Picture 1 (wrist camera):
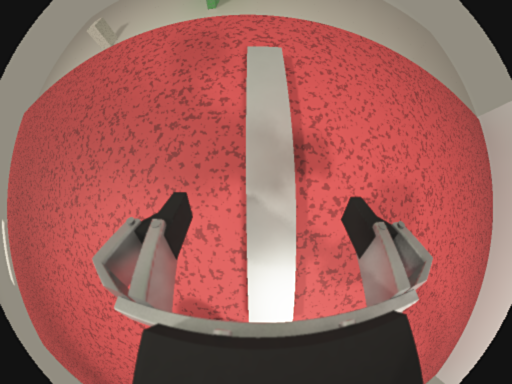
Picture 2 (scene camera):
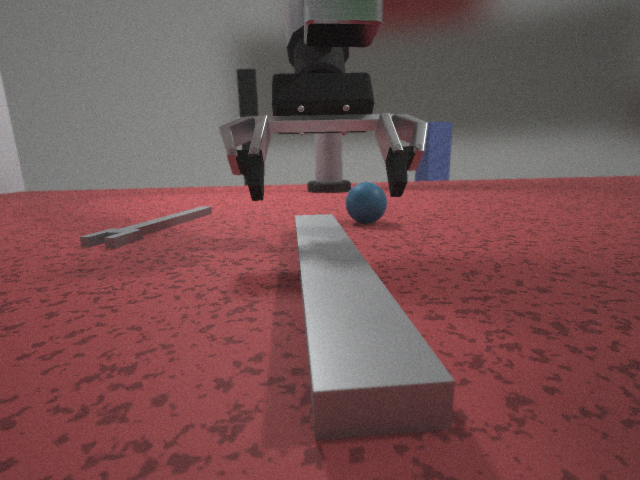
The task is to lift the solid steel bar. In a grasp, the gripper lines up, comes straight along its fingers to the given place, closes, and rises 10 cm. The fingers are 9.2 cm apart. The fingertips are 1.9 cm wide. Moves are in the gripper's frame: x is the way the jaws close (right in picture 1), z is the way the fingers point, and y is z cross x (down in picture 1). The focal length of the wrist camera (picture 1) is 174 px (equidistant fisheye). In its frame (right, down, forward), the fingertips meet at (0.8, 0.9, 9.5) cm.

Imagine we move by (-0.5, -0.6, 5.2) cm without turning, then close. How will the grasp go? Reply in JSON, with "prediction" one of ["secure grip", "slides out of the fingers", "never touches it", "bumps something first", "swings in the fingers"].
{"prediction": "secure grip"}

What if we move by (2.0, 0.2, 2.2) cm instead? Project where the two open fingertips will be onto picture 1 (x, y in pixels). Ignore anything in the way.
(229, 188) and (355, 191)

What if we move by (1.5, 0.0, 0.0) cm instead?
(215, 206) and (364, 208)
